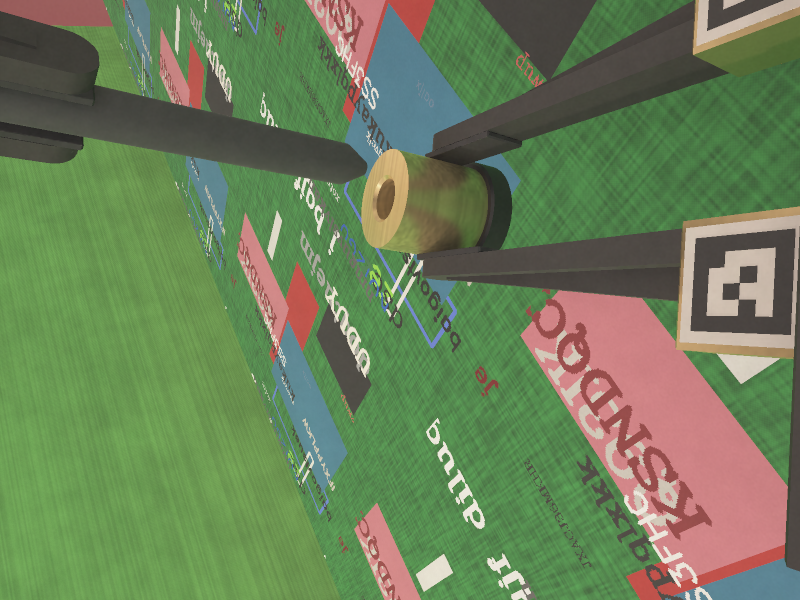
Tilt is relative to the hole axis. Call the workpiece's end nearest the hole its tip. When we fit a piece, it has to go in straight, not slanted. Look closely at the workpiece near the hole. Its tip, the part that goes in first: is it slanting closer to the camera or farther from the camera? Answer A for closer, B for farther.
B
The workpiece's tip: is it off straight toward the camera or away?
Away, by 8°.
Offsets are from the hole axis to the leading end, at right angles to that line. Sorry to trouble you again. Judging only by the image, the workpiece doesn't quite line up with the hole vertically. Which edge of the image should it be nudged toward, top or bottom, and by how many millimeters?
Bottom, 5 mm
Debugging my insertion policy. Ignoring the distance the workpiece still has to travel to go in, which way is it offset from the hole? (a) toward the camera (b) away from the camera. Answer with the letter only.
a
